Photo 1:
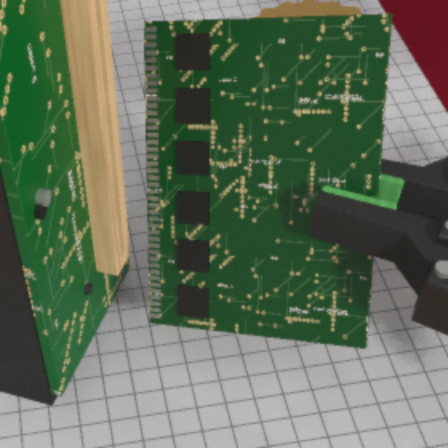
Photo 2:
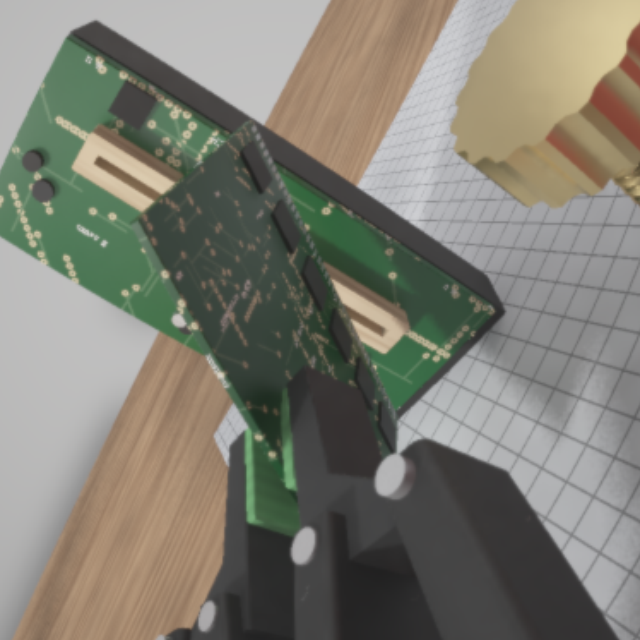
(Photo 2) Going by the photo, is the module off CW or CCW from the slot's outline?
It's off 29° CW.
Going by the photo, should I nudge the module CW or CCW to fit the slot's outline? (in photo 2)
Nudge it 29° CCW.
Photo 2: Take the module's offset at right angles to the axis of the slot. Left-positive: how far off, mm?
-19.9 mm
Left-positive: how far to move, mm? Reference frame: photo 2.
19.9 mm
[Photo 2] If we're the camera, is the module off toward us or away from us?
away from us
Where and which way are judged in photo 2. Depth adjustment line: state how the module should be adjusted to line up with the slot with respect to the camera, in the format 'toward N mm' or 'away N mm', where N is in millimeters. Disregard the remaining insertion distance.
toward 4.5 mm
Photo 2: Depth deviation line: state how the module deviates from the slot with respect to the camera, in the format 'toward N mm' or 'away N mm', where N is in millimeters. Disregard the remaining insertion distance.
away 4.5 mm
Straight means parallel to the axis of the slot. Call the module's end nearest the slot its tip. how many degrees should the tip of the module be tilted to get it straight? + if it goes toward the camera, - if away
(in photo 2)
+5°
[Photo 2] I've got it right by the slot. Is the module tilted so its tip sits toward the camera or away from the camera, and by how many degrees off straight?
Tip away from the camera, 5°
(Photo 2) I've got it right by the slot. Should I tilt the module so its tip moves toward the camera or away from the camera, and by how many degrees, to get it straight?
Tip toward the camera, 5°
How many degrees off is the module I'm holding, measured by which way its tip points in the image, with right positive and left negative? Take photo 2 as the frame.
9°
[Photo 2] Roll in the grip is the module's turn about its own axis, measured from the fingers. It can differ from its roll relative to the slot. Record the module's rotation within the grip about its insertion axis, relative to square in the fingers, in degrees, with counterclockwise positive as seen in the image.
-29°
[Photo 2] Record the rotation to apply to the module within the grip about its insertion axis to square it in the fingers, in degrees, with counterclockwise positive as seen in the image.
+29°
